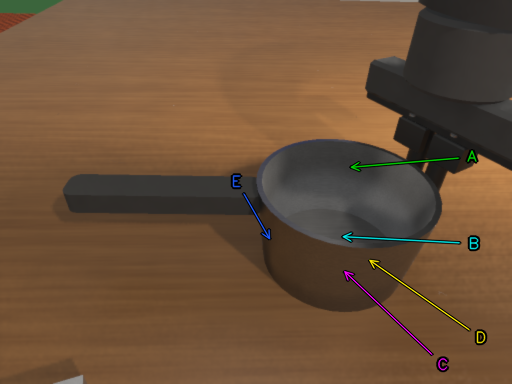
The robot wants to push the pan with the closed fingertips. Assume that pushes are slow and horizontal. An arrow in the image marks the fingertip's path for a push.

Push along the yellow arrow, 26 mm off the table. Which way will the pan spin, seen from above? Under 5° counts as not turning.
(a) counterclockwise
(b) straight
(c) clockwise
b
